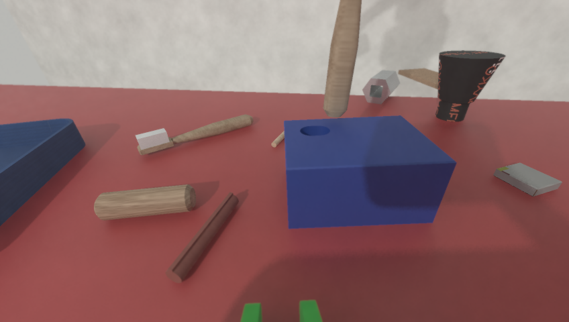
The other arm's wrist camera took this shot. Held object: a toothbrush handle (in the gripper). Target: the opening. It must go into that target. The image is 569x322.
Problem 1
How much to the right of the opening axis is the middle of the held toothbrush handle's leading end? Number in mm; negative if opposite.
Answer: +10.3

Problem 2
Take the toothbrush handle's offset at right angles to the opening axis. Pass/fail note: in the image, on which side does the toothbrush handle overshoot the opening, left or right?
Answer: Right

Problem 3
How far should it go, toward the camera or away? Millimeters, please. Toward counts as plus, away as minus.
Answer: +13.9 mm

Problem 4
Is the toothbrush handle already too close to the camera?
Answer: No

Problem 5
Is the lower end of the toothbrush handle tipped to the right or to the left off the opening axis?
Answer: Left

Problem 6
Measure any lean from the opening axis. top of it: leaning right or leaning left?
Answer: right

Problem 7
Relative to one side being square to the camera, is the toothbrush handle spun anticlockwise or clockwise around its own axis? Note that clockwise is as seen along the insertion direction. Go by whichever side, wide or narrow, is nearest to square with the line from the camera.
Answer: Anticlockwise

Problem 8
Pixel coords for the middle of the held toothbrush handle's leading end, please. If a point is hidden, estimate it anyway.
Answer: (334, 115)

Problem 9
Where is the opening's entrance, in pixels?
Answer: (314, 130)

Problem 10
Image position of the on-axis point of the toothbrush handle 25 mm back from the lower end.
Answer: (340, 70)

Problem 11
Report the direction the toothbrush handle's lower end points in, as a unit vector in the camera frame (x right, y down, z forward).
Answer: [-0.03, 0.85, 0.53]

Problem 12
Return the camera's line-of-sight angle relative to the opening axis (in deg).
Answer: 65

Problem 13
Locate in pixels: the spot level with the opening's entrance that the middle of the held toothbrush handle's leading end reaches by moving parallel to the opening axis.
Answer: (333, 121)
